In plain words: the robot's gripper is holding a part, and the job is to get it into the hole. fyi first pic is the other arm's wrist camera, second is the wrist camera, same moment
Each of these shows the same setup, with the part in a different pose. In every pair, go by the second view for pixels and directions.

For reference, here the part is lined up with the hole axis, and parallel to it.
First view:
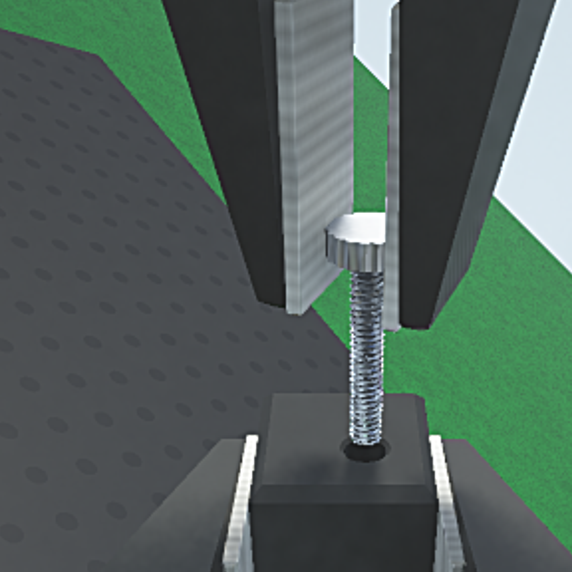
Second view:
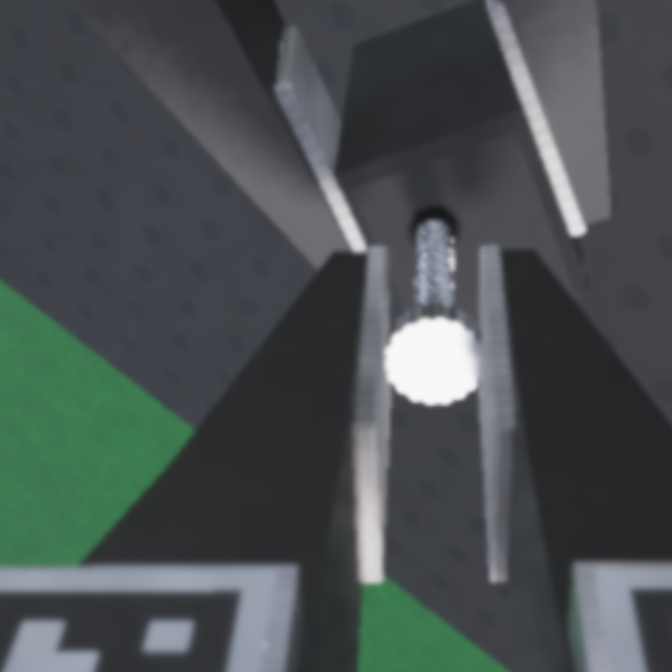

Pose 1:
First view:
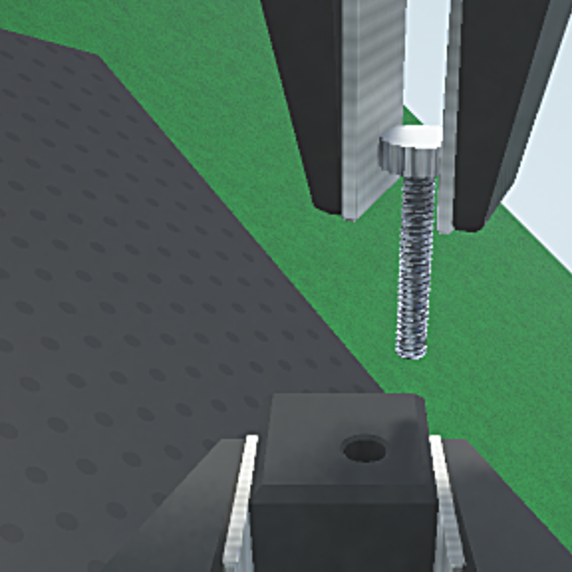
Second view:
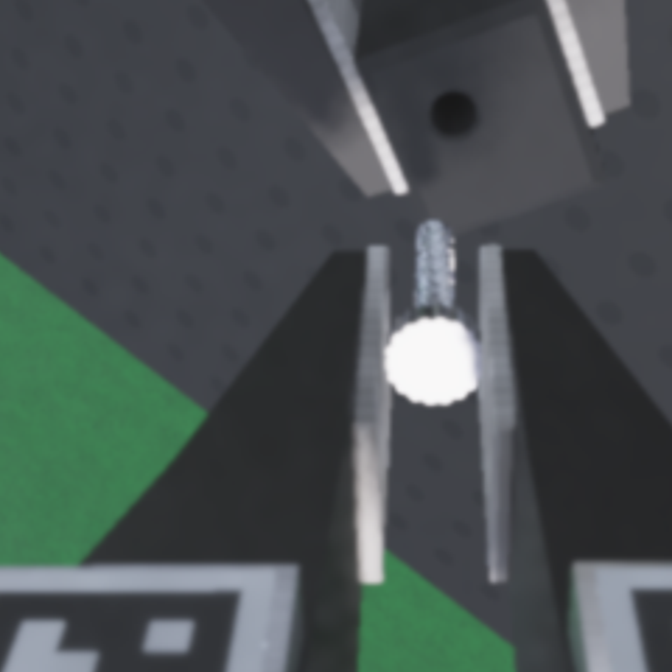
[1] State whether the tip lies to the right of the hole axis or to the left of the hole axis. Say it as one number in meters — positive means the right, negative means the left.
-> -0.0025

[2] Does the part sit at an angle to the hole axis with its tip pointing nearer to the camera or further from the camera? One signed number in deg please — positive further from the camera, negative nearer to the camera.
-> 0

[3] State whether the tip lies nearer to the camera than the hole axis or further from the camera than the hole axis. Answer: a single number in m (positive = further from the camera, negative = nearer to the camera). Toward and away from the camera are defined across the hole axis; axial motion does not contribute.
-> +0.0111
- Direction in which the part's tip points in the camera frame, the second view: [-0.01, -0.52, 0.85]

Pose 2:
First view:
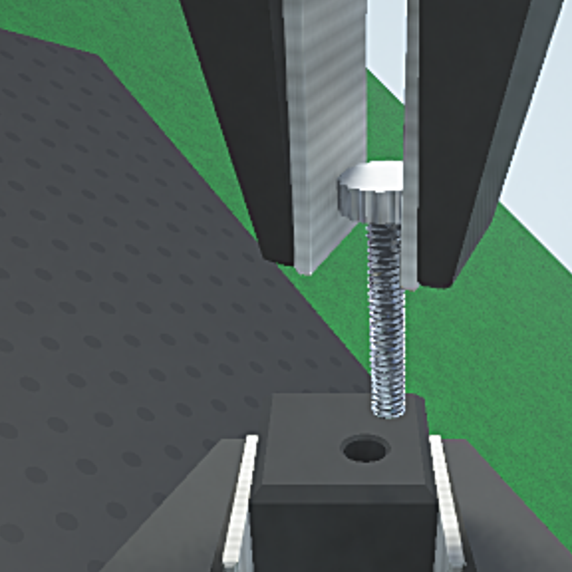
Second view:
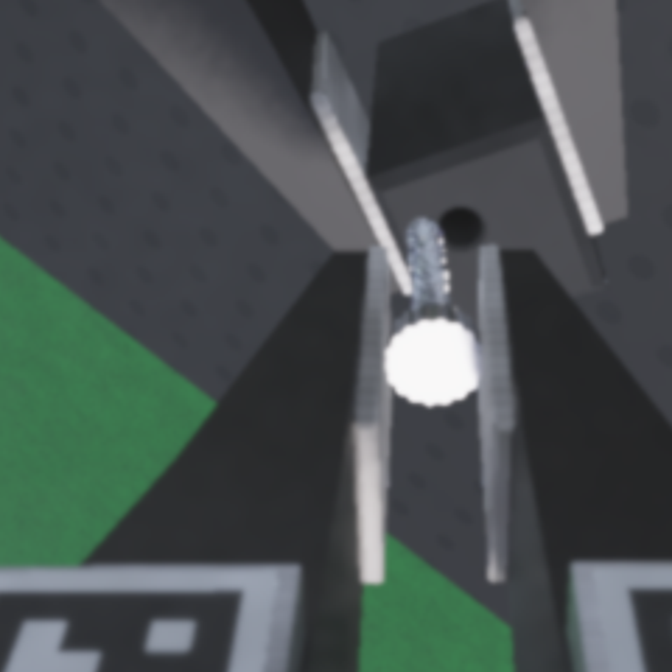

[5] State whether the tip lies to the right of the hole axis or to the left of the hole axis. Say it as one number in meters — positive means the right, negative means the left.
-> -0.0042

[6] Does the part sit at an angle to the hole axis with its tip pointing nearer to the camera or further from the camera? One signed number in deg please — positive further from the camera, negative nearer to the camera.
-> +1

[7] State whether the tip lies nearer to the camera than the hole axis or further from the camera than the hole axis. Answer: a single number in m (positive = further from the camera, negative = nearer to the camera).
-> -0.0043
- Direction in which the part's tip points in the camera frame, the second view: [-0.05, -0.54, 0.84]

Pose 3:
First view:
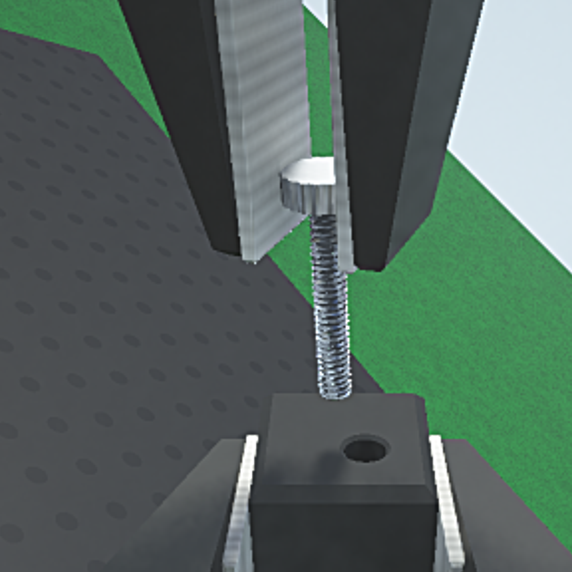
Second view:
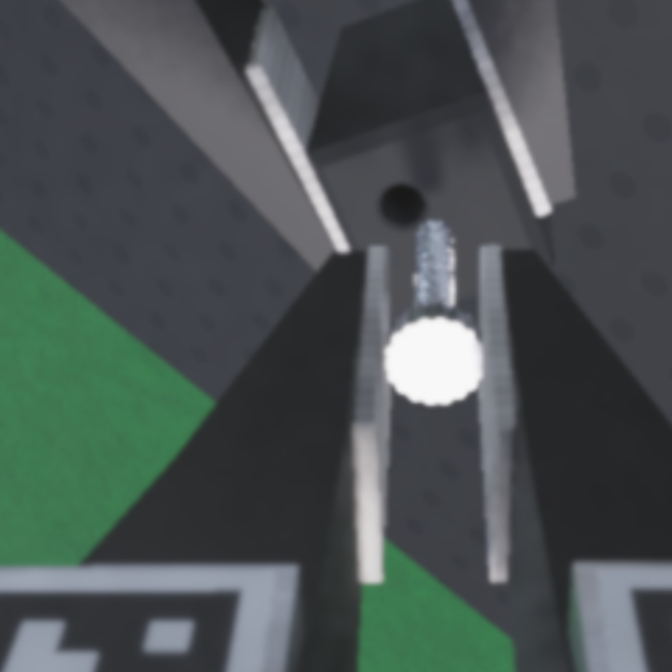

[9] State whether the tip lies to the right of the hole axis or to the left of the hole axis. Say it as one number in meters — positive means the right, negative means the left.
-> +0.0041

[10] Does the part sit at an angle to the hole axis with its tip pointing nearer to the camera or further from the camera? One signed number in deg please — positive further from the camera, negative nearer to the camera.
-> +1

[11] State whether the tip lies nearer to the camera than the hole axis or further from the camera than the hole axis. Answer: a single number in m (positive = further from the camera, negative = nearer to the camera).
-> -0.0004
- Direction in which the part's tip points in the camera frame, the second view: [-0.01, -0.52, 0.85]

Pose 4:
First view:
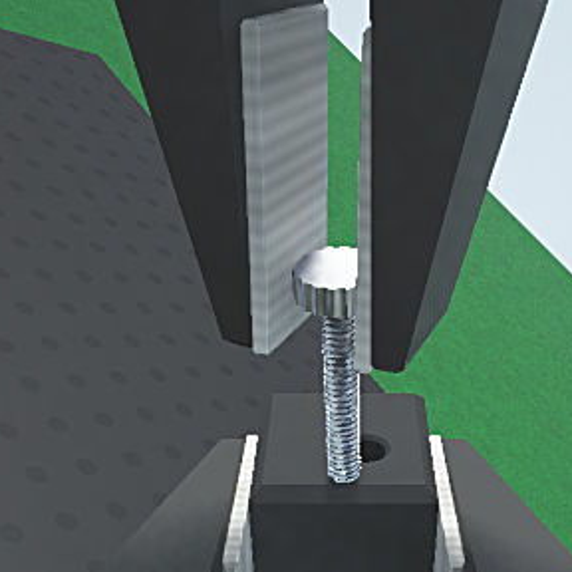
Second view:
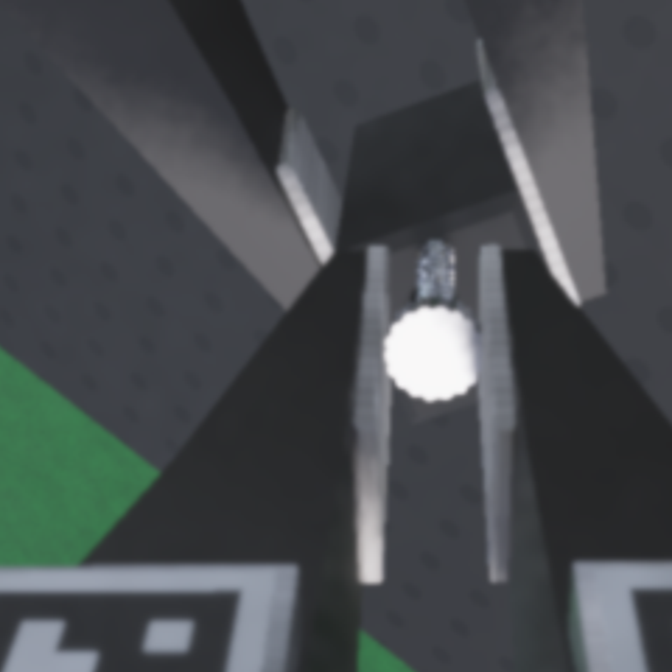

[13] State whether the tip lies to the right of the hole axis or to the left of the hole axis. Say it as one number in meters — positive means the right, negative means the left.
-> +0.0004

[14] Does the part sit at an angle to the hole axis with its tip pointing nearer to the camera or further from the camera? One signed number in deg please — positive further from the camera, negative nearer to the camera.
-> +4

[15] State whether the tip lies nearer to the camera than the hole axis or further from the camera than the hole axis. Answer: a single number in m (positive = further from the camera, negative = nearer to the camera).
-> -0.0067
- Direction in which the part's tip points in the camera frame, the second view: [0.00, -0.42, 0.91]

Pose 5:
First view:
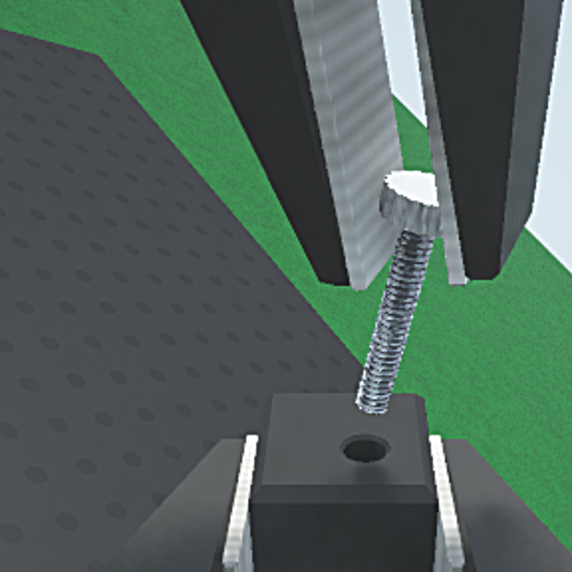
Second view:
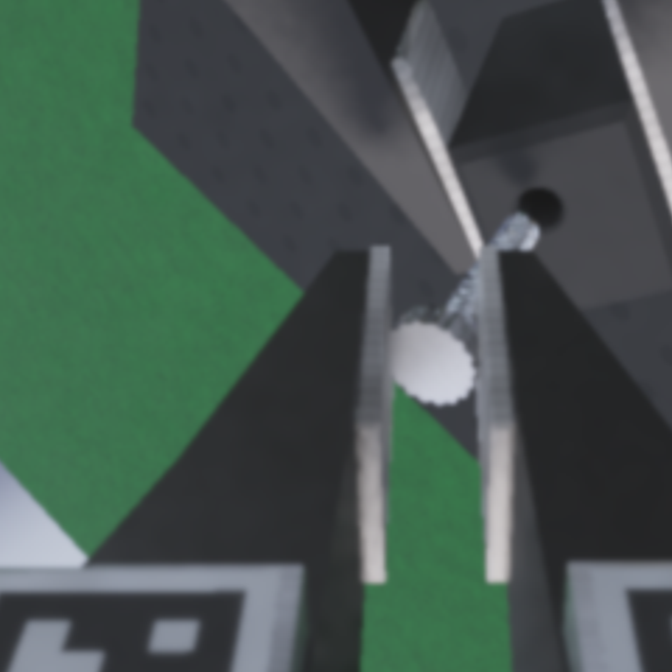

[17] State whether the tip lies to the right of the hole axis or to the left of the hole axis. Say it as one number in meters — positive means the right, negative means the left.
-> -0.0013

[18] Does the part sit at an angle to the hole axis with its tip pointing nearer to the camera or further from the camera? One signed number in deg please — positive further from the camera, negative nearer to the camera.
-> -5

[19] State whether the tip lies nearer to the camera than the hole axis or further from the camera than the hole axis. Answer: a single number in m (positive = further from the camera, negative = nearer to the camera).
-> -0.0009
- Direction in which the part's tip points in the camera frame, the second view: [0.38, -0.55, 0.74]
